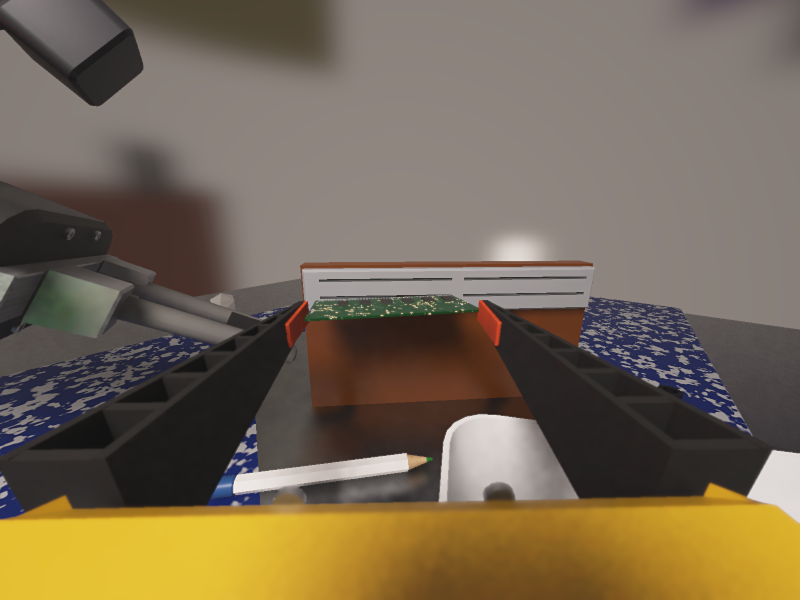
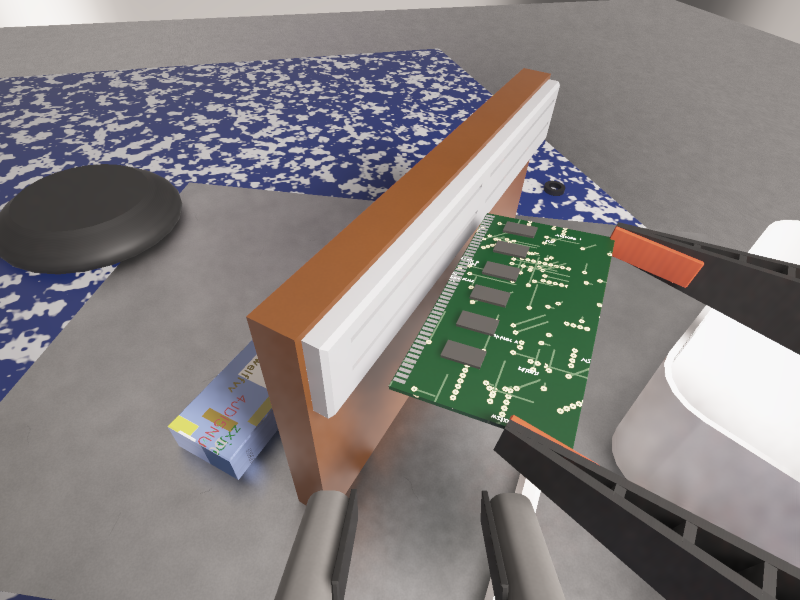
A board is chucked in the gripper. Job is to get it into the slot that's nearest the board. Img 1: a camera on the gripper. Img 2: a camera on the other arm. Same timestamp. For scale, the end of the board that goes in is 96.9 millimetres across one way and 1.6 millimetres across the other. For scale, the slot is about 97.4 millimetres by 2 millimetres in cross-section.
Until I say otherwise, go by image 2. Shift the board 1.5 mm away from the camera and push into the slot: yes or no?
No. Swing the board's rear end 7° down in the image, pivoting on its leading end. Then make that move, and guide it straight in.
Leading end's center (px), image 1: (385, 298)
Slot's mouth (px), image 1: (387, 296)
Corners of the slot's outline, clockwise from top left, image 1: (322, 296), (448, 294), (448, 297), (323, 299)
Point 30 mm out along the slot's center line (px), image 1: (389, 308)
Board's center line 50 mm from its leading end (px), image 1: (397, 314)
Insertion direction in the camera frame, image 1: [-0.09, -0.26, 0.96]
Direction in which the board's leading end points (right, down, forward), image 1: [-0.17, -0.18, 0.97]
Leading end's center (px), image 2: (446, 284)
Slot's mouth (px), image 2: (426, 275)
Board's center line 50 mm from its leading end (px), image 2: (594, 321)
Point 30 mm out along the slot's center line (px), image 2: (503, 306)
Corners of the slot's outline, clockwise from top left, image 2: (475, 212), (475, 216), (356, 365), (356, 361)
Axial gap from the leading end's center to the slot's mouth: 8.8 mm
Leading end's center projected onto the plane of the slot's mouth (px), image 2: (424, 275)
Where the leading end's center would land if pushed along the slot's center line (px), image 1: (385, 295)

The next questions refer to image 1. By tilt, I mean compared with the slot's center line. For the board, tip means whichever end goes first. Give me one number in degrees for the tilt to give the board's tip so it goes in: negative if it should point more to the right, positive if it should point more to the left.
-5°

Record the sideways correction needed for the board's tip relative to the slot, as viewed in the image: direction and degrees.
Right, 5°
